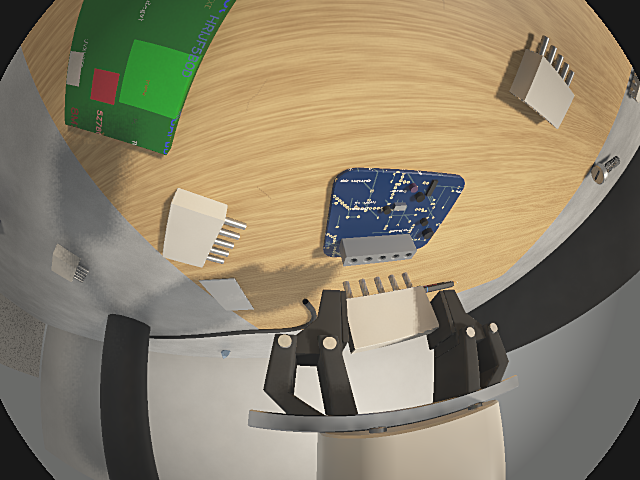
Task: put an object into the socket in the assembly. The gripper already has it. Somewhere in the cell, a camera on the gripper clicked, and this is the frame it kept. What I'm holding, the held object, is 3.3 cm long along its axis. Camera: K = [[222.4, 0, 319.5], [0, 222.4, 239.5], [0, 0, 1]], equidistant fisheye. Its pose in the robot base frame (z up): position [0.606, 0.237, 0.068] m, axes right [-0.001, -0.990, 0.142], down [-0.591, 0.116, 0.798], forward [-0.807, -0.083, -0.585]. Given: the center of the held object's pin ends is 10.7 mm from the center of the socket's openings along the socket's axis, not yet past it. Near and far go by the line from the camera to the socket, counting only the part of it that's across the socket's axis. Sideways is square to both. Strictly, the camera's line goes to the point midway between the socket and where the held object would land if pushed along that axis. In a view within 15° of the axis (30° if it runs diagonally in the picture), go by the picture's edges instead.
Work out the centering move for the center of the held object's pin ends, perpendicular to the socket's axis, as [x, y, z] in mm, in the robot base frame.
[0.1, -6.0, 0.0]

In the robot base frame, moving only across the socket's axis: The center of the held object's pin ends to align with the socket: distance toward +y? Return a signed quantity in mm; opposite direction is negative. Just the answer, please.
-6.0

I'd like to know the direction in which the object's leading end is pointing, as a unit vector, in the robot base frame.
[-0.08, 0.02, -1.00]

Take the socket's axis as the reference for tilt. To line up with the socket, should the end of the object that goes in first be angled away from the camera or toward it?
toward

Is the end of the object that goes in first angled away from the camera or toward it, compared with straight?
away

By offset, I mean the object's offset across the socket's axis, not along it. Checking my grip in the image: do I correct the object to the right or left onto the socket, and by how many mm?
Right, 5.6 mm

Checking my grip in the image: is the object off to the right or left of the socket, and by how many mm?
Left, 5.6 mm

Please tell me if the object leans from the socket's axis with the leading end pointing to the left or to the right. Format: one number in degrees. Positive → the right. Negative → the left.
-3

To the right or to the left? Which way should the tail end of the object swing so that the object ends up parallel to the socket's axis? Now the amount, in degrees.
3 degrees left
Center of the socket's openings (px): [381, 258]
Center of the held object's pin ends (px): [376, 278]
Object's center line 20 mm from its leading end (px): [389, 314]
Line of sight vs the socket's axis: 63 degrees
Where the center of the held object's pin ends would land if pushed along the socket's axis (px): [371, 259]
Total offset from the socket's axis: 6.0 mm
